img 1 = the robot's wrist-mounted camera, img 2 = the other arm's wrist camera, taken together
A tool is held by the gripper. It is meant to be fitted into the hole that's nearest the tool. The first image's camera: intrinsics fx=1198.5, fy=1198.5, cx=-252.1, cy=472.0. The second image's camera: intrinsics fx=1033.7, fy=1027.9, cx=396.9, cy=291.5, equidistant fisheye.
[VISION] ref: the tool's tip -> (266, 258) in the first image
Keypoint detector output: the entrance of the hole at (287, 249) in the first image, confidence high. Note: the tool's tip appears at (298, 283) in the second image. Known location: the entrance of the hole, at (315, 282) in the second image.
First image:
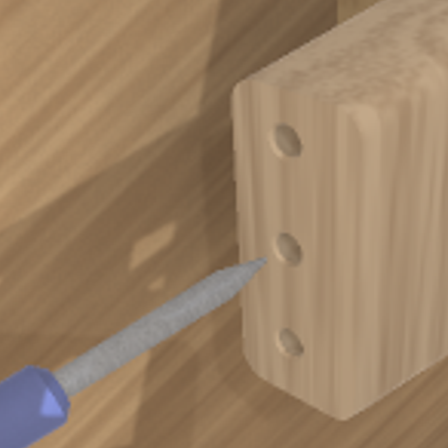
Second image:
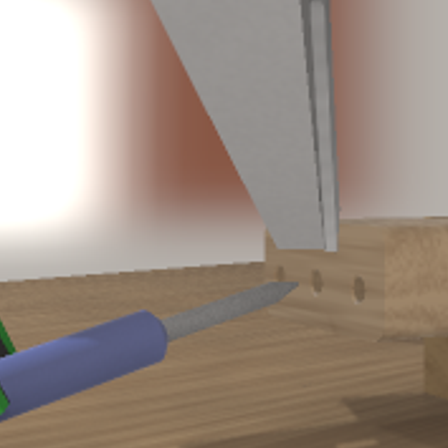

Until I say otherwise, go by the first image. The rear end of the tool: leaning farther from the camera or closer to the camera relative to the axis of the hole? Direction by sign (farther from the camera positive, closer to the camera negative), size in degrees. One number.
17
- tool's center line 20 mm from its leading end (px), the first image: (150, 330)
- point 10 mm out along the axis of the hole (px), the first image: (236, 280)
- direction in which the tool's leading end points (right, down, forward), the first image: [0.84, -0.53, -0.12]
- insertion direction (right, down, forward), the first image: [0.85, -0.50, 0.17]
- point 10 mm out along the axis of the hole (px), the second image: (274, 284)
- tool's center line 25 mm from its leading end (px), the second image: (204, 316)
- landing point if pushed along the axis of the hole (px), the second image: (314, 282)
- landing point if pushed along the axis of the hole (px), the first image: (286, 246)
